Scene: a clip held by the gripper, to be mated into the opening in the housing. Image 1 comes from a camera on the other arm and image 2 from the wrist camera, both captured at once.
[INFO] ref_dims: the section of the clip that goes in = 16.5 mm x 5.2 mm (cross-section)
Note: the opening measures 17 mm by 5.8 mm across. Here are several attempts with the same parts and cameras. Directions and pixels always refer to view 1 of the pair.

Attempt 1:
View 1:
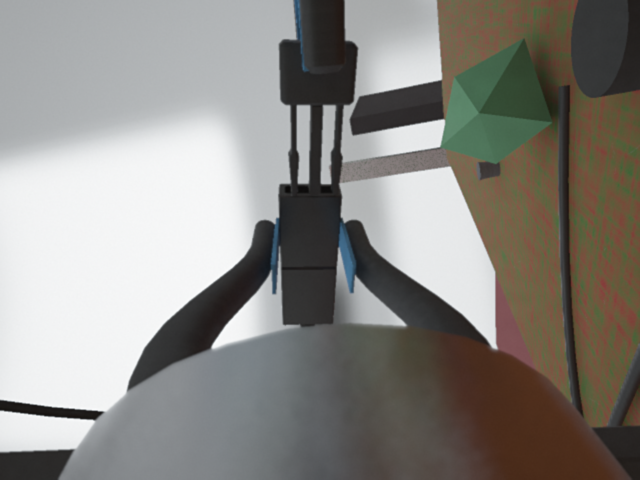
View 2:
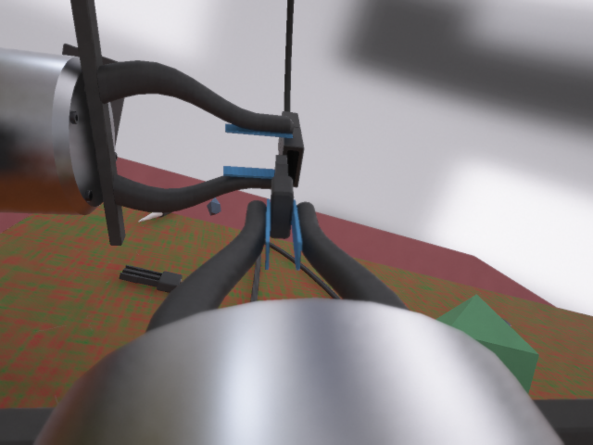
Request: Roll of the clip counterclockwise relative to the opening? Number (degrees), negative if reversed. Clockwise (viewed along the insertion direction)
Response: 3

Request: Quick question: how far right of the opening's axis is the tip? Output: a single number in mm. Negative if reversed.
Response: 1.5

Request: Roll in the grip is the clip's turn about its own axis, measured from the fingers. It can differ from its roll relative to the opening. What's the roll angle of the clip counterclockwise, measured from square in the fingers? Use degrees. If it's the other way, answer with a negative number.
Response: -1

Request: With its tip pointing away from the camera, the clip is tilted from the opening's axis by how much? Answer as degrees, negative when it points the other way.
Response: 0
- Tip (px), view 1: (314, 192)
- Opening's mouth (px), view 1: (309, 189)
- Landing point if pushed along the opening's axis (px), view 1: (314, 196)

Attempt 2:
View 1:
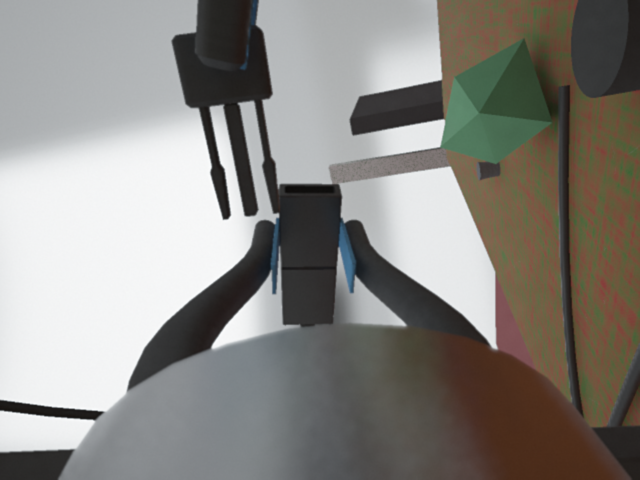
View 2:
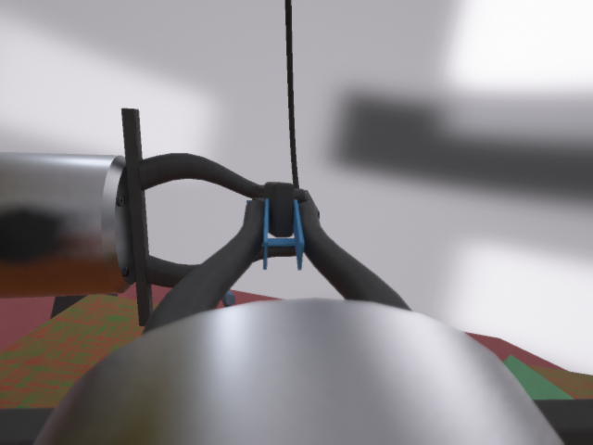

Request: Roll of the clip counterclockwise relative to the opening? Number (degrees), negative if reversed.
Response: 0

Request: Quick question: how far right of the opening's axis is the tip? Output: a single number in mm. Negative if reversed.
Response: -17.3

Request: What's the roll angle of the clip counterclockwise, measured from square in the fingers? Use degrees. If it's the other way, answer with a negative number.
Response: 1

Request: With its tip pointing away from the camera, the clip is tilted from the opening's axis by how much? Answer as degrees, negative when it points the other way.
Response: -16
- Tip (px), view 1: (251, 214)
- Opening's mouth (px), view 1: (309, 189)
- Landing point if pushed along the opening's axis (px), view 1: (253, 233)

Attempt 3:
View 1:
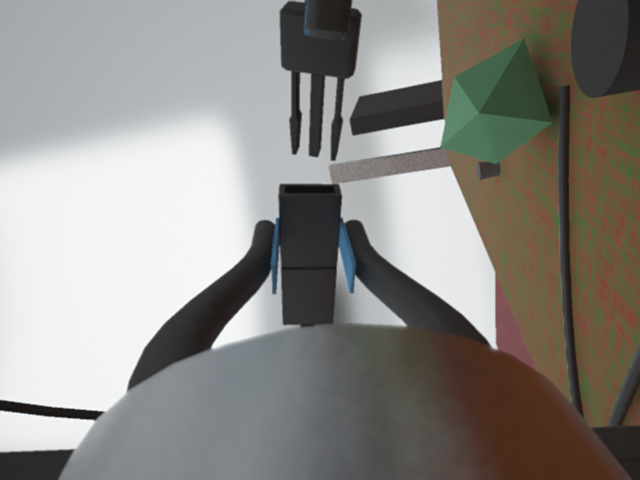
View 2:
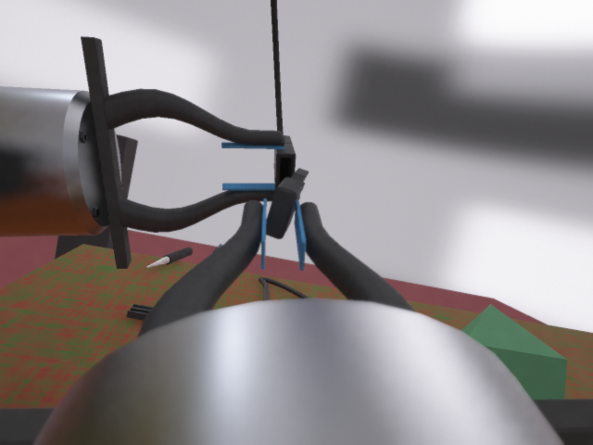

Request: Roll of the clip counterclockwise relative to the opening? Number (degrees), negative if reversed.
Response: -14

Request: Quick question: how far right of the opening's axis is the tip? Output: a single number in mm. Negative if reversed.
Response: 1.4

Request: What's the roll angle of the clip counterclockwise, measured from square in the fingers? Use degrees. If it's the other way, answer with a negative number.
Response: -14

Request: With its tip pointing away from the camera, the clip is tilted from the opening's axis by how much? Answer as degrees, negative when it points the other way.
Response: 14
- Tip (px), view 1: (314, 153)
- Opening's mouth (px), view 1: (309, 189)
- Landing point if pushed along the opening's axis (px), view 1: (314, 181)

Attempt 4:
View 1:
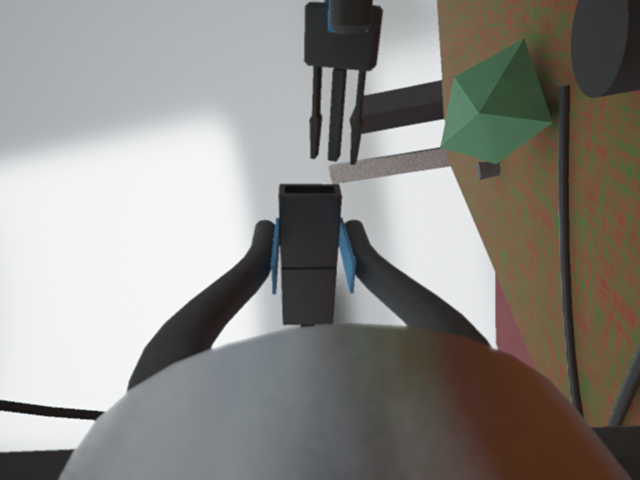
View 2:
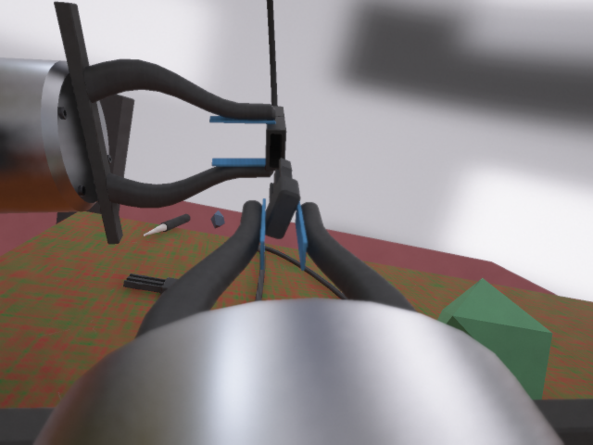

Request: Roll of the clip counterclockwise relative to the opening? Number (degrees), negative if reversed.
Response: -19

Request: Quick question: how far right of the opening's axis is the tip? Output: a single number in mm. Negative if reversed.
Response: 7.6

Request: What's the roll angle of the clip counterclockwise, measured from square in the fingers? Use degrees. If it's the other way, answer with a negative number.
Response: -18

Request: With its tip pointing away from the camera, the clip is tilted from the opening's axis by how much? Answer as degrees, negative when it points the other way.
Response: 0
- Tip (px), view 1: (333, 159)
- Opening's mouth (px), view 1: (309, 189)
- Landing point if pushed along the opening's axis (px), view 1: (332, 186)

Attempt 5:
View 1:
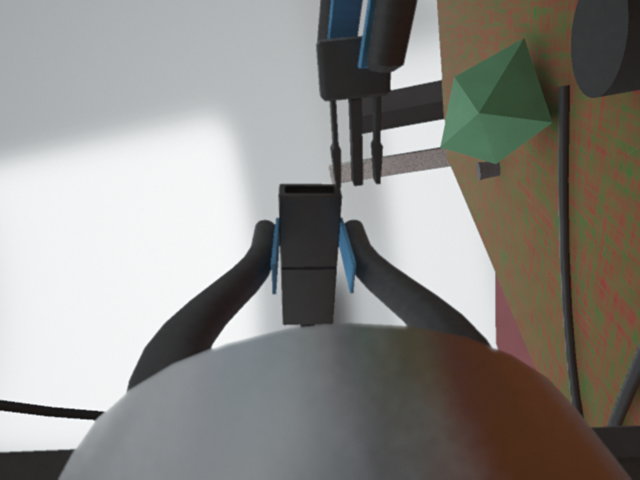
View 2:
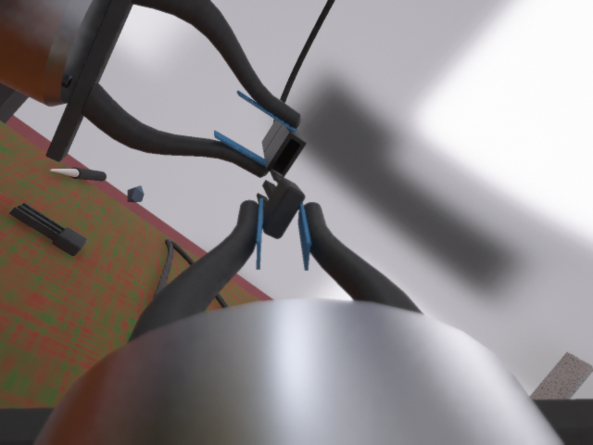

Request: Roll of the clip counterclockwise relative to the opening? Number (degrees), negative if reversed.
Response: 2

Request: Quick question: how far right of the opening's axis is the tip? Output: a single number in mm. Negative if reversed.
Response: 15.7

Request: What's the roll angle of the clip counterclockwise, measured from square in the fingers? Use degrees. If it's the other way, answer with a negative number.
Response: -28

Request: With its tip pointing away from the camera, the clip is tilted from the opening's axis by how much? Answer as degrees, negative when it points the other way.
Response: -1
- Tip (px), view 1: (357, 183)
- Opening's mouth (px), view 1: (309, 189)
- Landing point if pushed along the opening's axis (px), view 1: (356, 189)

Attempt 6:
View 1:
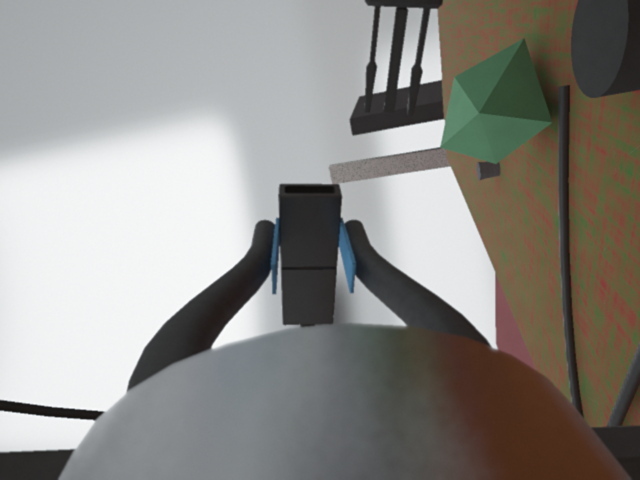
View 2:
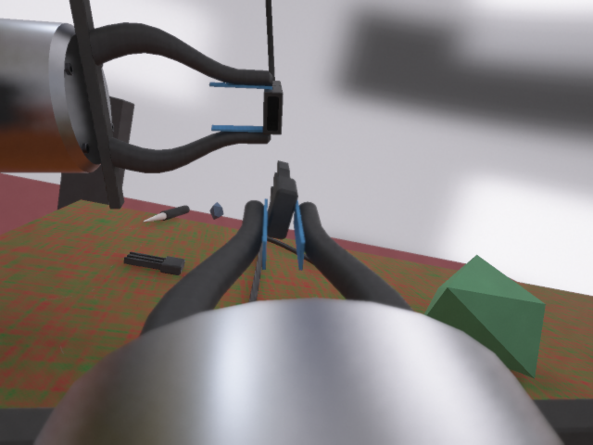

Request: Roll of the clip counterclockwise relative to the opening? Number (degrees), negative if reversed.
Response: -12

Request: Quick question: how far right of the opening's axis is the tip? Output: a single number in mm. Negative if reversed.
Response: 23.5

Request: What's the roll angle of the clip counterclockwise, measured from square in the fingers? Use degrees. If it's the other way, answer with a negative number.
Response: -12

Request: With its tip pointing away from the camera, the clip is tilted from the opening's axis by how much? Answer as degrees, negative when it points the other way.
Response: 0
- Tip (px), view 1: (388, 111)
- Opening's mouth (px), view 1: (309, 189)
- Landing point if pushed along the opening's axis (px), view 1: (379, 184)
